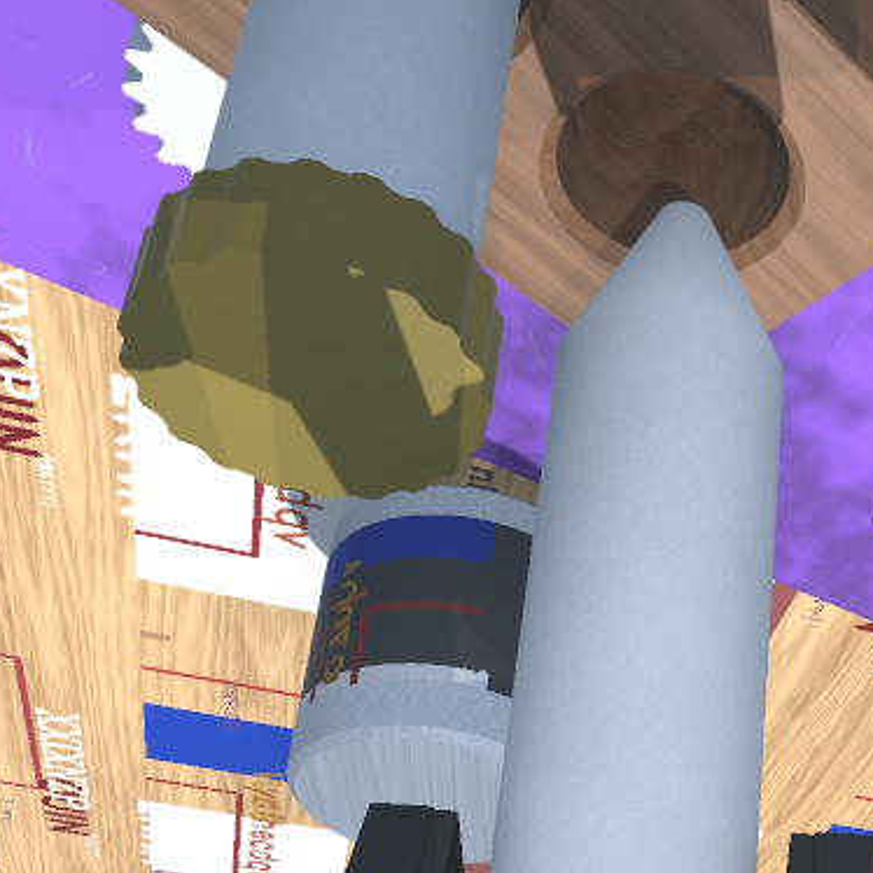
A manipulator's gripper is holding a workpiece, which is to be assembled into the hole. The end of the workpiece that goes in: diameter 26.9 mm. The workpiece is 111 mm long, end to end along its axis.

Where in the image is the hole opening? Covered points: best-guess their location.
(672, 181)

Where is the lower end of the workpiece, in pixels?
(684, 222)

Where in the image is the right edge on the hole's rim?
(789, 195)

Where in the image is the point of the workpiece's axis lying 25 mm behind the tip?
(669, 381)

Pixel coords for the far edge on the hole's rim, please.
(665, 268)

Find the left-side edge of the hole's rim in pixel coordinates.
(554, 167)

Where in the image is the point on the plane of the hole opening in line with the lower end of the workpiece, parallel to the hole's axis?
(687, 182)

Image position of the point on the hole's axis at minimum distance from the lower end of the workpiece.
(669, 221)

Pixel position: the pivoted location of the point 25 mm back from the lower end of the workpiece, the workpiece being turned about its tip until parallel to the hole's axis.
(671, 376)

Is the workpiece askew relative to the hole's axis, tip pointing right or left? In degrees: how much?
0 degrees

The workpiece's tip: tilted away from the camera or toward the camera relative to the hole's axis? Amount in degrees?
toward, 2 degrees

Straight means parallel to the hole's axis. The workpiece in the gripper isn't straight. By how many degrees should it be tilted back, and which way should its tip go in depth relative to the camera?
2°, tip away from the camera

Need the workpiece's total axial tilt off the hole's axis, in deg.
2 degrees
